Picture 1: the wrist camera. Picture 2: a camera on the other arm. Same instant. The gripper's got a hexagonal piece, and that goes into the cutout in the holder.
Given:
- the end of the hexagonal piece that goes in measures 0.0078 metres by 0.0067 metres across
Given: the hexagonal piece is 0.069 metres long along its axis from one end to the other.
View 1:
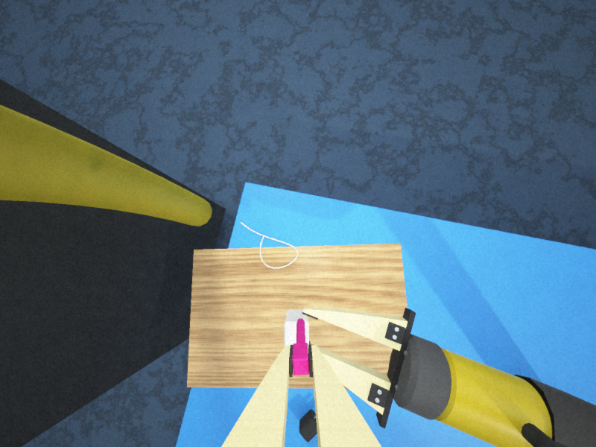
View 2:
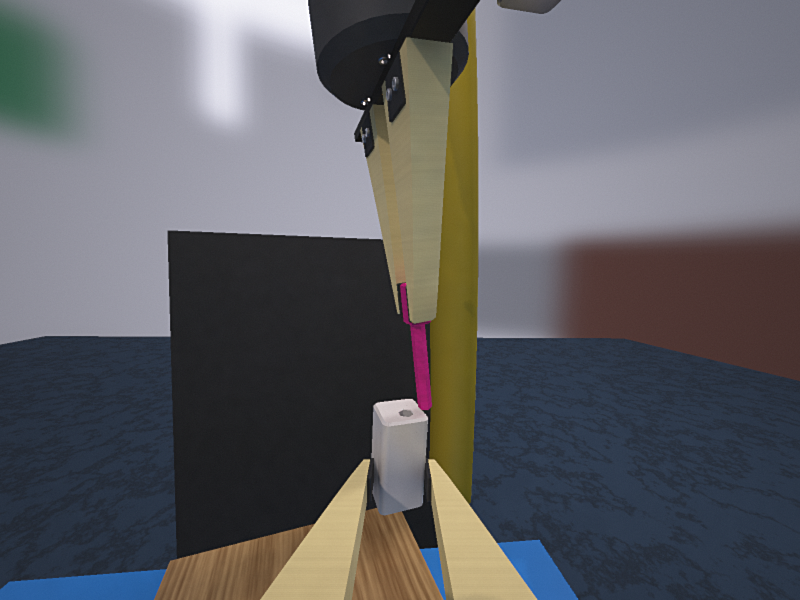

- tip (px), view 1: (300, 321)
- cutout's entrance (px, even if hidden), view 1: (300, 333)
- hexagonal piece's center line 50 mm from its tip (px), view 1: (300, 351)
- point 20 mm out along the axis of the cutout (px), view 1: (300, 340)
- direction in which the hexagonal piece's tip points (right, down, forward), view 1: [0.01, 0.01, 1.00]
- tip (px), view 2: (425, 406)
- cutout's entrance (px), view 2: (405, 412)
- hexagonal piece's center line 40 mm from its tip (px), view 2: (418, 337)
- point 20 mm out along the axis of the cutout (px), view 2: (407, 377)
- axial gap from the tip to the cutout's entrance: 2.2 mm
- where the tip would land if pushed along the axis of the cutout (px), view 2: (424, 410)
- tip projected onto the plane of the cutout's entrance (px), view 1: (300, 321)
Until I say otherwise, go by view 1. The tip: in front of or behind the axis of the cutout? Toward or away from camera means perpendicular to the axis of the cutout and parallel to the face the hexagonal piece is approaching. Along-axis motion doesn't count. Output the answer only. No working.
in front
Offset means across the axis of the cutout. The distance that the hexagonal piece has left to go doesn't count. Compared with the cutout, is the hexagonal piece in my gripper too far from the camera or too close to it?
It's too close to the camera.
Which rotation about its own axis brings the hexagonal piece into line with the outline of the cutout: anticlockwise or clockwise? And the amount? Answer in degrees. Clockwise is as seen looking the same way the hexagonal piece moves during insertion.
clockwise, 4°
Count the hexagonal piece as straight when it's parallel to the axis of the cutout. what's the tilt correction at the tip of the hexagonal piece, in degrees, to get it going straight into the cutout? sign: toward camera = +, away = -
-9°
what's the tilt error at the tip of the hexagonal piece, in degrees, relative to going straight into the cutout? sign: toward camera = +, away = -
+9°
